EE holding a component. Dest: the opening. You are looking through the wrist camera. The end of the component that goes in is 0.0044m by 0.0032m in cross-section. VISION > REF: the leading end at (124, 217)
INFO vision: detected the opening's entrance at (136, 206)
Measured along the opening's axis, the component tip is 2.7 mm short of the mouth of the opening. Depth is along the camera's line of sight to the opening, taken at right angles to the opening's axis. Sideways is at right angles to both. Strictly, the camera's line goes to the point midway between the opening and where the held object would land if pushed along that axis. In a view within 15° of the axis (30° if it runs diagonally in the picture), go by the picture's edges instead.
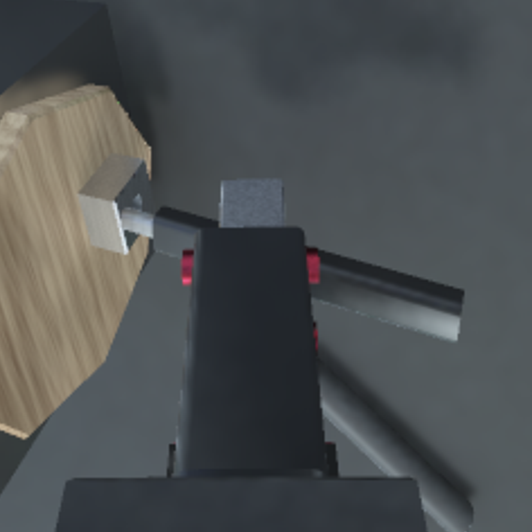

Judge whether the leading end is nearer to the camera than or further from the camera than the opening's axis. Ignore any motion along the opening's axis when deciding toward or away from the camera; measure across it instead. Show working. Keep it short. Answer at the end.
Leading end at (124, 217), opening at (136, 206)
Gap along the axis ≈ 2.7 mm
Pushed straight in, it lands at (112, 214)
Its miss has a component of 21.4 px nearer to the camera
Scale that way ≈ 2.41 px/mm
Offset = 21.4 / 2.41 = 8.9 mm
Answer: Nearer
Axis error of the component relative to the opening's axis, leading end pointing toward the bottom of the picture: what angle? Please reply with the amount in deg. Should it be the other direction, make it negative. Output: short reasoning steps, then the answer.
Leading end at (124, 217)
50 mm back along its center line: (384, 294)
If it were straight, that would be at (385, 280)
The difference has a component of 14.5 px toward the bottom of the picture
At about 6.43 px/mm, that's 14.5 / 6.43 = 2.3 mm
Its rear end leans asin(2.3 / 50) = 3° that way, so its leading end points toward the top of the picture
Answer: -3
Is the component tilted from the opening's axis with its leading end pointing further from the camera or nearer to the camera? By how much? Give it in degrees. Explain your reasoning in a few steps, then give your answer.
If it were straight, the component would be seen about 61° from end-on
It's seen about 64° from end-on
Its rear end leans 64 - 61 = 3° further from the camera, so its leading end points nearer to the camera
Answer: Nearer, 3 degrees
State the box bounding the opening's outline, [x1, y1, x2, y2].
[131, 195, 142, 218]
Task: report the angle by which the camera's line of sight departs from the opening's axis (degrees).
62 degrees
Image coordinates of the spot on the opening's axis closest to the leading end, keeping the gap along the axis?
(148, 209)
